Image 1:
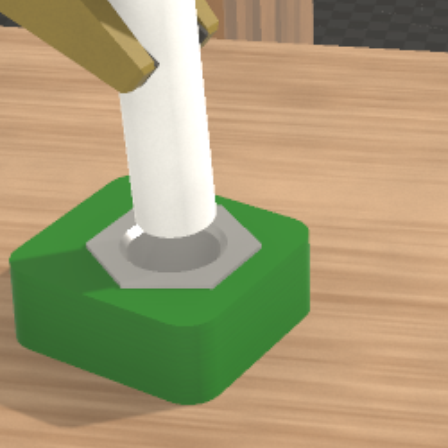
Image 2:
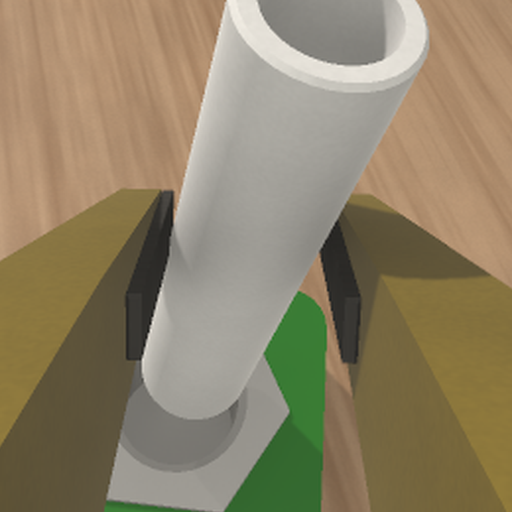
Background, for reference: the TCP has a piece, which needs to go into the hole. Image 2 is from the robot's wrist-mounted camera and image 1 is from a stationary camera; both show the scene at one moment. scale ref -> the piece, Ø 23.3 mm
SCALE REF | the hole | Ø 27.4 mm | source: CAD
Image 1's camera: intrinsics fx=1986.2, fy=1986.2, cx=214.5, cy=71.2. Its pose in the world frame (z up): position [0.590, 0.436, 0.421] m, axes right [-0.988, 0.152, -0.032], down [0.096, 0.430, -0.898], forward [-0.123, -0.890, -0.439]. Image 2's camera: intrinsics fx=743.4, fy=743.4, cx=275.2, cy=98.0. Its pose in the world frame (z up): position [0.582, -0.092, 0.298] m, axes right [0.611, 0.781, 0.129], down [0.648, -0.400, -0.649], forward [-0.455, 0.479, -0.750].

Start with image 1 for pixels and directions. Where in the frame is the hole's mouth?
(173, 243)
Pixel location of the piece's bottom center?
(175, 214)
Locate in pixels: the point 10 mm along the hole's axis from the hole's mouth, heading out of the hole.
(171, 213)
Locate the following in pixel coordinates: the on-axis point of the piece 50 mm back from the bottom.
(158, 63)
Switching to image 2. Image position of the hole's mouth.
(178, 397)
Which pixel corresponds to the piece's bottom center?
(195, 363)
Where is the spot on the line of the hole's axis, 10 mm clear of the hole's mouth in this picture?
(180, 381)
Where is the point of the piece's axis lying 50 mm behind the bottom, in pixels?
(237, 254)
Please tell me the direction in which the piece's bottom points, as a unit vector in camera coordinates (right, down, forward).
[-0.22, 0.63, 0.74]
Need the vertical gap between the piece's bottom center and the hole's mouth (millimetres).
12.3 mm
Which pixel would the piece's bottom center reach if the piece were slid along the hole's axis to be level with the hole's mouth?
(193, 384)
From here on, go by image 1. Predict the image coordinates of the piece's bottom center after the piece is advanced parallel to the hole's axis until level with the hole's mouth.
(177, 251)
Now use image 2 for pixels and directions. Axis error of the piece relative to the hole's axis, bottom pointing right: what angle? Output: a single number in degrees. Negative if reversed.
-5
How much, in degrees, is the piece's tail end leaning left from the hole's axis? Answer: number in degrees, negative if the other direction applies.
-5
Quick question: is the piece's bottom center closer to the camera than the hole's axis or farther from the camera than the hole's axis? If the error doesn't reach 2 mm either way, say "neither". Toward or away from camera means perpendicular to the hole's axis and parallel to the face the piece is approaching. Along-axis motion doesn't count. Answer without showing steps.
Farther
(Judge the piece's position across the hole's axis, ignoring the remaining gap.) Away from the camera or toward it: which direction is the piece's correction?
Toward the camera.
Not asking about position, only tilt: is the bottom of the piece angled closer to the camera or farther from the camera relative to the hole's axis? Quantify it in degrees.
0°
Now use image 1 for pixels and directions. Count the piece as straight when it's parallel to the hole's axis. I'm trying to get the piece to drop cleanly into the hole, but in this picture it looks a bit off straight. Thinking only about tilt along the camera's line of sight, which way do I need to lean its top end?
Away from the camera
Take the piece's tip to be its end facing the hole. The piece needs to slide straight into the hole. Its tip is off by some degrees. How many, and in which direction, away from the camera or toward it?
4 degrees, away from the camera.
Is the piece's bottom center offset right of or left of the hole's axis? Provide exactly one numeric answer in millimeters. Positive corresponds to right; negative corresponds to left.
1.1
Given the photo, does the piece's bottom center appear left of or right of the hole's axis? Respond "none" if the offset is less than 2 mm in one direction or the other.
none
